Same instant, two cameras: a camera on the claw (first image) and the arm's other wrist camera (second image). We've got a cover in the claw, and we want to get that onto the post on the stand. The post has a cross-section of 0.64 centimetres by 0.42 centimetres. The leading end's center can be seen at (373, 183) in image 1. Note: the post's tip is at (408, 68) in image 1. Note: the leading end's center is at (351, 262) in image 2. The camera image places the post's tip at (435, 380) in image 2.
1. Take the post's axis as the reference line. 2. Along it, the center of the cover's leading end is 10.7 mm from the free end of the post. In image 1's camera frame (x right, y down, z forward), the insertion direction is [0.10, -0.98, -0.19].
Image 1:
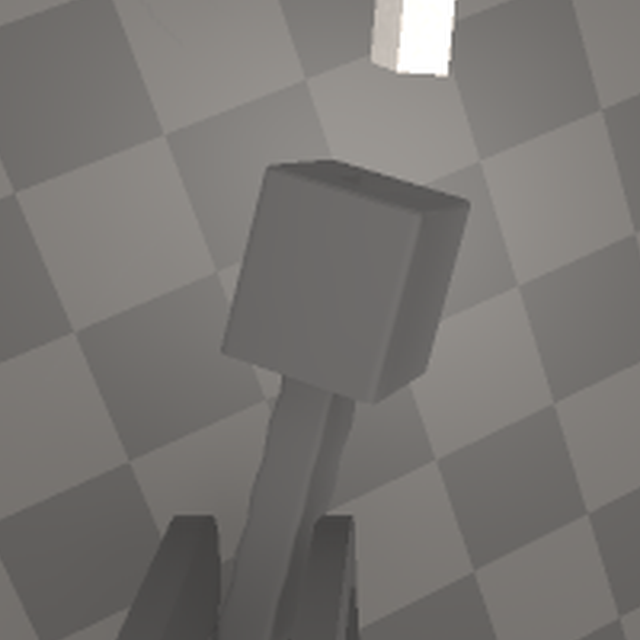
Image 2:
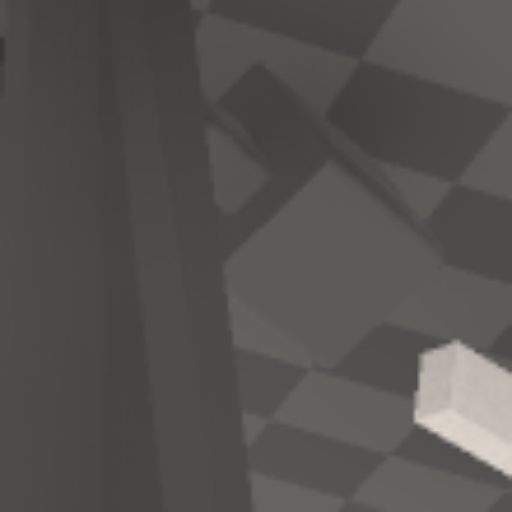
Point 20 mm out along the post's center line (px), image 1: (384, 310)
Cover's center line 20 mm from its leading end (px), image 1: (316, 404)
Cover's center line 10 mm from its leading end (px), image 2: (278, 203)
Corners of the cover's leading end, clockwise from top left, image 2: (259, 266), (372, 155), (451, 258), (328, 375)
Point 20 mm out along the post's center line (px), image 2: (261, 278)
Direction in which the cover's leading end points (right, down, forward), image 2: [0.67, 0.55, 0.51]
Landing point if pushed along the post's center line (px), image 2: (440, 316)
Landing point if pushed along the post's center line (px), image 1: (385, 58)
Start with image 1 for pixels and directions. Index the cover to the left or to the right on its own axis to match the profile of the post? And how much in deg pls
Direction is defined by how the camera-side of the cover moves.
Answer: 38 degrees right
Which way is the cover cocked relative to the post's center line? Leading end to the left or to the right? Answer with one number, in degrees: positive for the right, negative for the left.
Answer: 9
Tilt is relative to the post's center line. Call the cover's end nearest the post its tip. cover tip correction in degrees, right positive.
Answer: -9
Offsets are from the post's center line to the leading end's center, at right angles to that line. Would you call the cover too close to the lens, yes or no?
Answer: No
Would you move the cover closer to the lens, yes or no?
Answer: Yes
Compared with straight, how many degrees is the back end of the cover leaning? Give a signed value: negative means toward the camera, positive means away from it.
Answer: -3°
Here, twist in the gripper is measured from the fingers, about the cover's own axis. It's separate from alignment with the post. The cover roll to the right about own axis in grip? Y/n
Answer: No
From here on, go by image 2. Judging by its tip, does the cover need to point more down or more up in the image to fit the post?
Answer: up
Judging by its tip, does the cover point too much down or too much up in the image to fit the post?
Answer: down
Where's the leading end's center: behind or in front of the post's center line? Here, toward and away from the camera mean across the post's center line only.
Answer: Behind
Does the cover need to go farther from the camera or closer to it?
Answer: Closer to the camera, by 4.0 mm.
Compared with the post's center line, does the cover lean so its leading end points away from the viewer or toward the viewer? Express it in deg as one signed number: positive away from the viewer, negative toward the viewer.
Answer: 7
